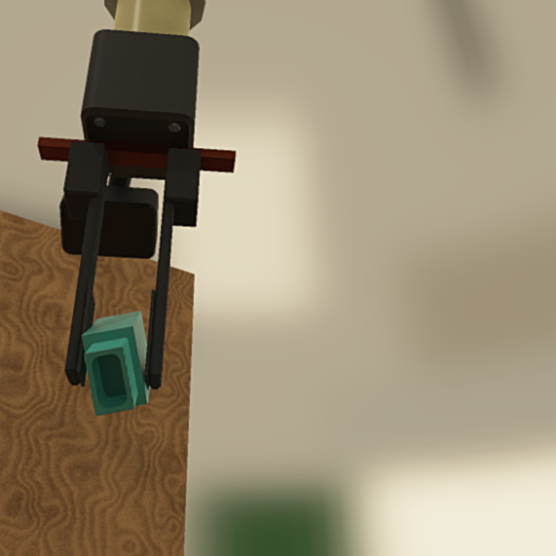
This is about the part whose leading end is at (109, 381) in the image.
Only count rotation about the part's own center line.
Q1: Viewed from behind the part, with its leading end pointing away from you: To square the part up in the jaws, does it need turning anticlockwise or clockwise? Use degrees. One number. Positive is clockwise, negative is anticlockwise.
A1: -13.6
